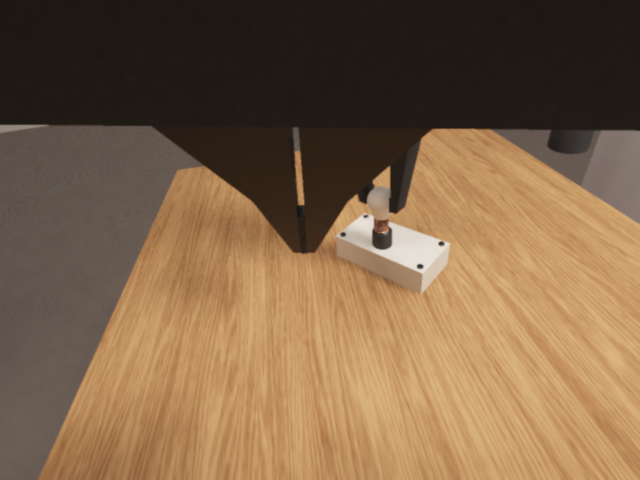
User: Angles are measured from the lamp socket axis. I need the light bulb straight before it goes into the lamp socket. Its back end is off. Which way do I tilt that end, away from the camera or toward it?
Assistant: Toward the camera.
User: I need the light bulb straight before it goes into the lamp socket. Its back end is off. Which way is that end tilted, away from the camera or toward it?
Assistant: Away from the camera.
